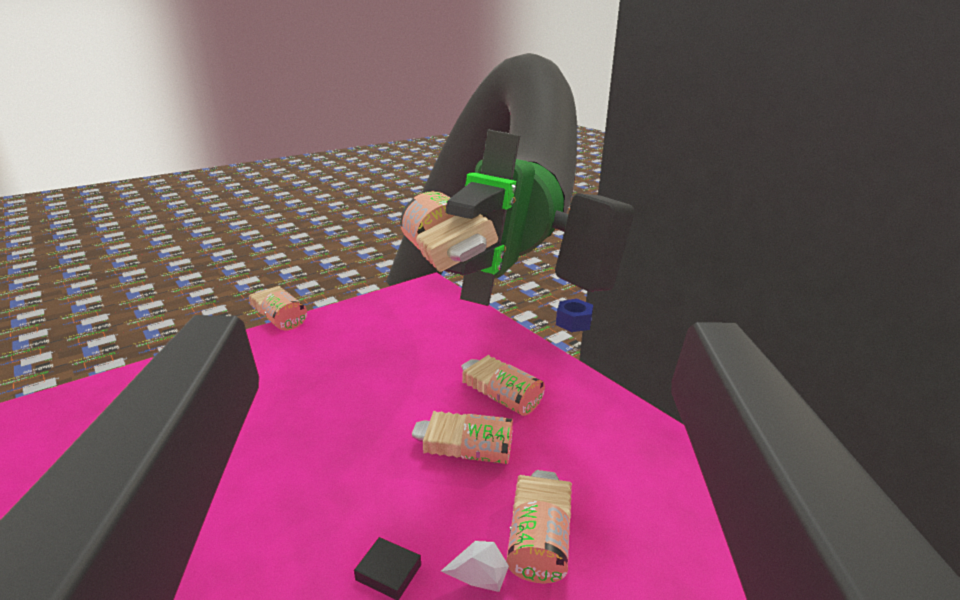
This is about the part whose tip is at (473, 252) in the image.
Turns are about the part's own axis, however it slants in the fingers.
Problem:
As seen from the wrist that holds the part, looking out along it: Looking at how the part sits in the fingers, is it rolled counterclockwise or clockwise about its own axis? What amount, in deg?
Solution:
32° clockwise

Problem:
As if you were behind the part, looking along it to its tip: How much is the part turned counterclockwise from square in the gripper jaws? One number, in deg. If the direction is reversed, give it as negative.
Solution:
-32

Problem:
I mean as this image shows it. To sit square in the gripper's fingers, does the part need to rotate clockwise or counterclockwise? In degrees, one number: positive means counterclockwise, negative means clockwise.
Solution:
-32
